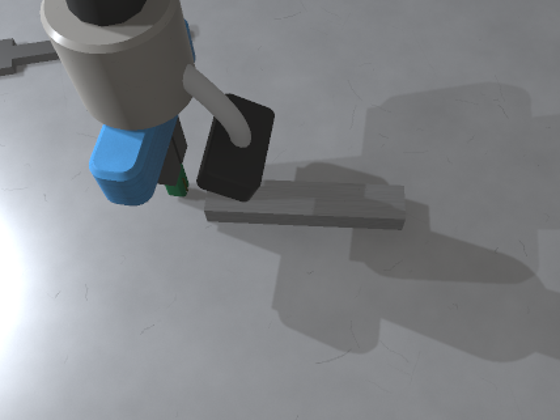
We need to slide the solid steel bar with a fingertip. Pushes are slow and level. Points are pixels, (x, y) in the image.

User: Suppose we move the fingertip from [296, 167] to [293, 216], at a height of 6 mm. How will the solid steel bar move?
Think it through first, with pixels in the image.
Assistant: In the image, it goes mostly down.
The center of mass is at [305, 203].
The push's line passes left of the center of mass.
Pushing down, left of the center of mass, turns it counterclockwise.
Answer: It slides, and turns counterclockwise by about 20° (seen from above).
